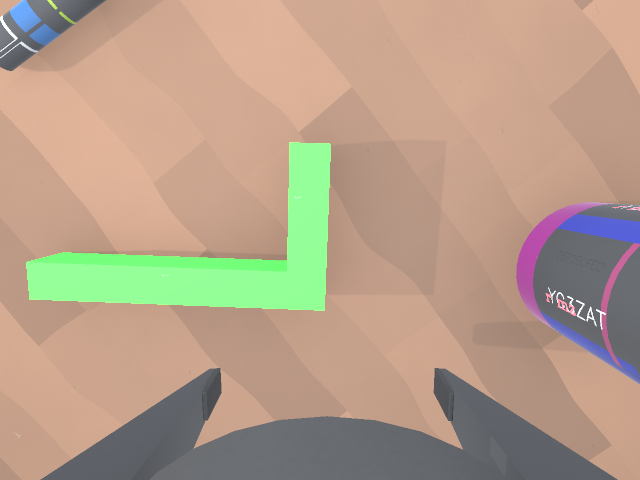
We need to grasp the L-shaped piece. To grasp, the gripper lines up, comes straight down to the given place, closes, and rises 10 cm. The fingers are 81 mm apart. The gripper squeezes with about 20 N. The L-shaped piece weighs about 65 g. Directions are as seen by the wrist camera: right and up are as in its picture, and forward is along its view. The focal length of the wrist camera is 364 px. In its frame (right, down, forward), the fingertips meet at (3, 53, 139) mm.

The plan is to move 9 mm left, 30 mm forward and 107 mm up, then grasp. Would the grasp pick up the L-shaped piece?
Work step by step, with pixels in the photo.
Open fingertips: (219, 124) and (394, 122)
Their height above the table: 3 mm
Way in: clear.
Between the pads: nothing. They close 6 mm to the side of it.
Answer: No
